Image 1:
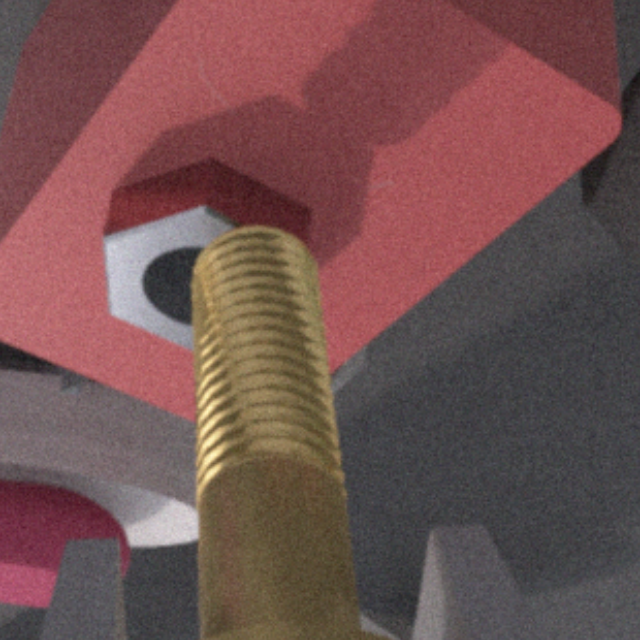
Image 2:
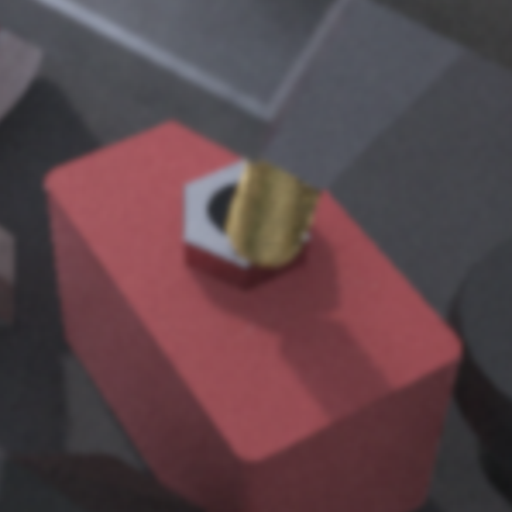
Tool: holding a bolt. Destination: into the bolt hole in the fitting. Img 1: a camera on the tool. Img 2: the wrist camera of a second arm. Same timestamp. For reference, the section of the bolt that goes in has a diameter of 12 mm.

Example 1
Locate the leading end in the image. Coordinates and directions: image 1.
[254, 274]
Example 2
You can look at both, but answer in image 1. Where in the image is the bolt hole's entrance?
[203, 289]
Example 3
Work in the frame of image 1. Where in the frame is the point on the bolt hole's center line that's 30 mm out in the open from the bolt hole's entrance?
[167, 553]
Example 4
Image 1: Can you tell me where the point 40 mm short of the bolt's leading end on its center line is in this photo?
[278, 601]
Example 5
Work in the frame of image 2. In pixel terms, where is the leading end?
[264, 233]
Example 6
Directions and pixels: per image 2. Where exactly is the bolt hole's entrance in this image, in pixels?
[245, 209]
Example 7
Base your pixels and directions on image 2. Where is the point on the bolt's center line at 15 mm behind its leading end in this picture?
[282, 182]
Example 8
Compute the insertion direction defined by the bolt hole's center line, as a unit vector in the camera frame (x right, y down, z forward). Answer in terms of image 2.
[0.01, 0.67, 0.75]
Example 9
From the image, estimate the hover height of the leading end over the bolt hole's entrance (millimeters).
2.6 mm
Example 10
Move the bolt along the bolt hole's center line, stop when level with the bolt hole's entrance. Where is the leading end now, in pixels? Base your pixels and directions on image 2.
[263, 244]
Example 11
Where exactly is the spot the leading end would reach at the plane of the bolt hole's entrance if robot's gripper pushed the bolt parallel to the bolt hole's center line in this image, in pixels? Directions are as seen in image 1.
[257, 253]
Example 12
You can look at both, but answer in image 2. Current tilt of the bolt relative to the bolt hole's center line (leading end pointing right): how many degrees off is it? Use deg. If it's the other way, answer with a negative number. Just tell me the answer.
-9
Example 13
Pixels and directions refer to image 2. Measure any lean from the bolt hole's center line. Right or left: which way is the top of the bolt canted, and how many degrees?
Right, 9 degrees
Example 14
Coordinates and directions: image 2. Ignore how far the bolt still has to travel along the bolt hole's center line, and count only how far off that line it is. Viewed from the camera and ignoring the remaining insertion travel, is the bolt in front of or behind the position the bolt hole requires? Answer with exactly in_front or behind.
in_front
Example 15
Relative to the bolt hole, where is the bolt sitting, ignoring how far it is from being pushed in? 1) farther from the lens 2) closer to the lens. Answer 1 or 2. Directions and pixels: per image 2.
2
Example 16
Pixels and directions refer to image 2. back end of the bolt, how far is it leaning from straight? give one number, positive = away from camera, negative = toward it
-12°
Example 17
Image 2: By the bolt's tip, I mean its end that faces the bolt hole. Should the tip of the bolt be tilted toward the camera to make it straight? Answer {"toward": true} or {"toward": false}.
{"toward": true}
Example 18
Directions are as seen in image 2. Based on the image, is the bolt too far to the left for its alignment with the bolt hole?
No
